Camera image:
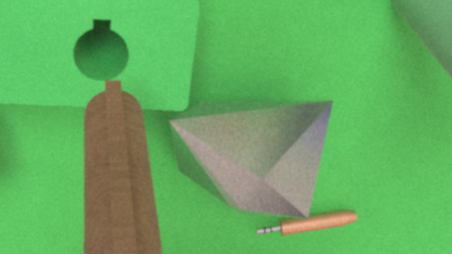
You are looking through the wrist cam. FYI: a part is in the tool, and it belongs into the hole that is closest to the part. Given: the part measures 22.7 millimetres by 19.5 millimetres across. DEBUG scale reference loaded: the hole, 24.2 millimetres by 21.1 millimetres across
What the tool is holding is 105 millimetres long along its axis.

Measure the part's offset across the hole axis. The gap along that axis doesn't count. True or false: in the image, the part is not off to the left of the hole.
True
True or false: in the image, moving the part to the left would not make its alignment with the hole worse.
True
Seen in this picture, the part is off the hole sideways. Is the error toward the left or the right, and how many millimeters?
Toward the right, 5 mm
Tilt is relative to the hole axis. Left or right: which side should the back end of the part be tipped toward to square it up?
Left
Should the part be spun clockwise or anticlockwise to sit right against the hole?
clockwise
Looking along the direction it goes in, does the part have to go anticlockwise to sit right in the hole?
No
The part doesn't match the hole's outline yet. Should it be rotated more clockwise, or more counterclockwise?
It should be rotated more clockwise.
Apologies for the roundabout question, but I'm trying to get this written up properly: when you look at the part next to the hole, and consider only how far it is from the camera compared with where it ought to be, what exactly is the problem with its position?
It's too far from the camera
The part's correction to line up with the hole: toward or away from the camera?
Toward
